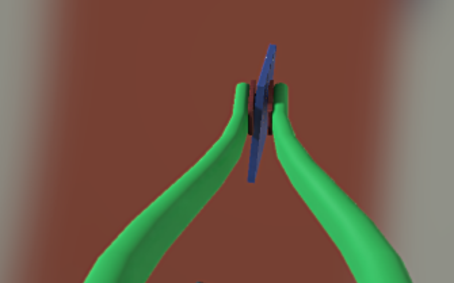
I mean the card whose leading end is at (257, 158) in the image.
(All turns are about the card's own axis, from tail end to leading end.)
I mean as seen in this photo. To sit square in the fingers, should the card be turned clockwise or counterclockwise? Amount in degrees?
counterclockwise, 7 deg
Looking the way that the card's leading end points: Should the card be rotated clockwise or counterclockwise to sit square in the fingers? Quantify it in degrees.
counterclockwise, 7 deg
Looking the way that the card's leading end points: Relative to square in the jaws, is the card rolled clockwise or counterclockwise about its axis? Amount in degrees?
clockwise, 7 deg
